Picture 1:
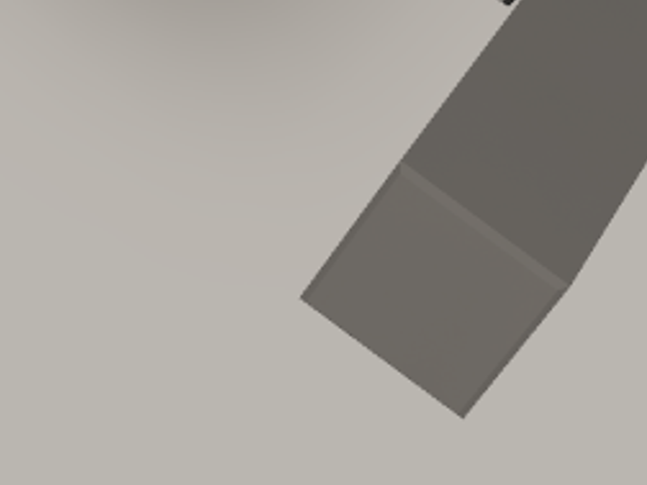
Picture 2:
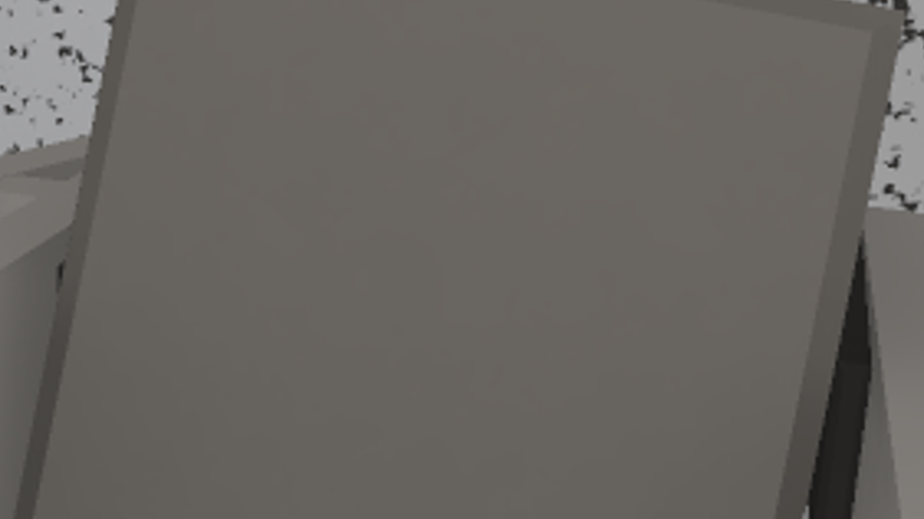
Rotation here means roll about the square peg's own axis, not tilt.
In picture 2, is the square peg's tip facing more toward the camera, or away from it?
Away
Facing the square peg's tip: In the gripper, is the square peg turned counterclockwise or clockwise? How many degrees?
Counterclockwise, 5°
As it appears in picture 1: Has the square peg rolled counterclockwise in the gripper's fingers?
Yes
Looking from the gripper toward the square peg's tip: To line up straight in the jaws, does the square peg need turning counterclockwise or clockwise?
Counterclockwise
